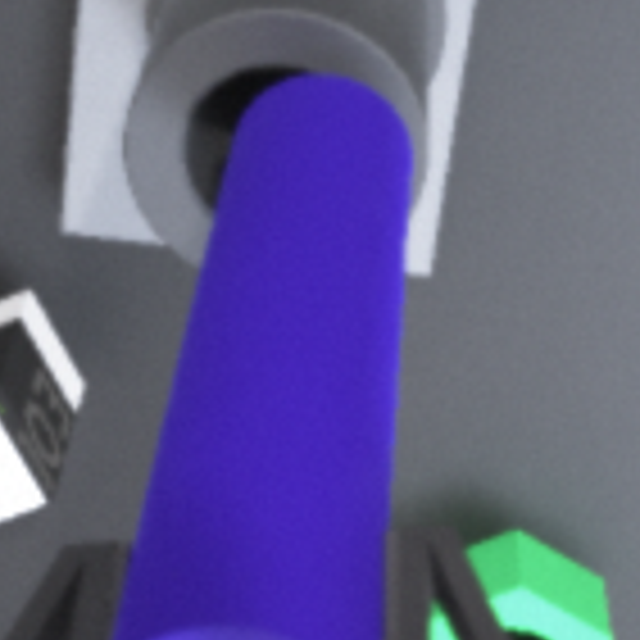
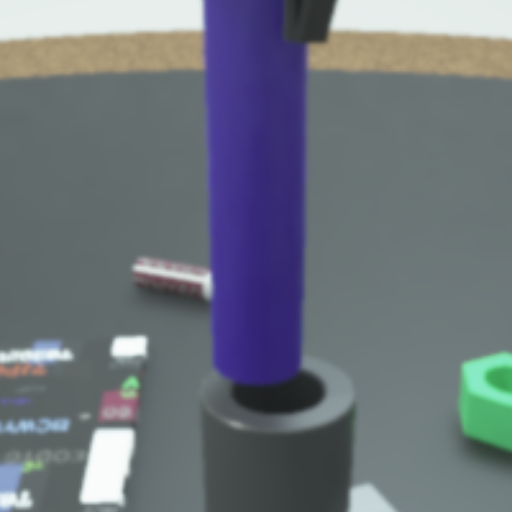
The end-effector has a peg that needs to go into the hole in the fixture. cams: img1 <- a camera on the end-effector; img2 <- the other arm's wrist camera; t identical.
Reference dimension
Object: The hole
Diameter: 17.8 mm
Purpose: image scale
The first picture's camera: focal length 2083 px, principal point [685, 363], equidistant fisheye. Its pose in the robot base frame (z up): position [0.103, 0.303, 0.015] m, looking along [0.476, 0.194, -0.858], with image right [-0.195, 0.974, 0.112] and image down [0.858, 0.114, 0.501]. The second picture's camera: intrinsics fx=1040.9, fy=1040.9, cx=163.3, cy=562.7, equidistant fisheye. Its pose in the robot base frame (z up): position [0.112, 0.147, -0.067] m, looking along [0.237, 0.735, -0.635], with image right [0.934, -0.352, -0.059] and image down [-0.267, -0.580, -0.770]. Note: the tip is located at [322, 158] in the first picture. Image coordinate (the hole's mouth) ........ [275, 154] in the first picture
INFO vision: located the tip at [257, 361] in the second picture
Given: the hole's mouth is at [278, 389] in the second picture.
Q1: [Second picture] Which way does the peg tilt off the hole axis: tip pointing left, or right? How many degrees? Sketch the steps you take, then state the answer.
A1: Tip at [257, 361]
50 mm back along its center line: [256, 105]
If it were straight, that would be at [251, 103]
The difference has a component of 4.6 px right
At about 6.02 px/mm, that's 4.6 / 6.02 = 0.8 mm
Its rear end leans asin(0.8 / 50) = 1° that way, so its tip points left
So: left, 1 degree
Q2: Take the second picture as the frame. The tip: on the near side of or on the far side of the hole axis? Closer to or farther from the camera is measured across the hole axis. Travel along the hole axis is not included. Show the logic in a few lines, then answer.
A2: The second picture: tip at [257, 361], hole at [278, 389]
The first picture: tip at [322, 158], hole at [275, 154]
Let g be the gap along the axis, d the offset away from the second picture's camera, and s the offset to the right in the second picture
s ≈ -3.9 mm
In the second picture it looks 5.2 mm out along the axis: 0.87 g + 0.5 d + 0.01 s = 5.2
In the first picture it looks 4.5 mm across the axis (right is positive): 0.92 d - 0.4 s = 4.5
Solving: g = 4.2 mm, d = 3.2 mm
So: far side
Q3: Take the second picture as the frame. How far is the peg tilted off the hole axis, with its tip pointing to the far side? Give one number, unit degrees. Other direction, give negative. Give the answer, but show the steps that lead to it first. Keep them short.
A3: Tip at [257, 361]
50 mm back along its center line: [256, 105]
If it were straight, that would be at [251, 103]
The difference has a component of 1.6 px to the near side
At about 1.46 px/mm, that's 1.6 / 1.46 = 1.1 mm
Its rear end leans asin(1.1 / 50) = 1° that way, so its tip points to the far side
So: +1
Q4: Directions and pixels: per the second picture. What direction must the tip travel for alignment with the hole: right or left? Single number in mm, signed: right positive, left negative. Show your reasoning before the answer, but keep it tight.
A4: Tip at [257, 361], hole at [278, 389]
Gap along the axis ≈ 4.2 mm
Pushed straight in, it lands at [257, 380]
Its miss has a component of 20.6 px left
Scale that way ≈ 5.28 px/mm
Offset = 20.6 / 5.28 = 3.9 mm
So: +3.9
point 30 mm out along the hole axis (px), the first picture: [252, 305]
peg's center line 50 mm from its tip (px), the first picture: [276, 446]
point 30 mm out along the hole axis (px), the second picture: [277, 241]
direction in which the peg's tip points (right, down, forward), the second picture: [0.05, 0.76, 0.65]
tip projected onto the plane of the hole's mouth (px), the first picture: [324, 139]
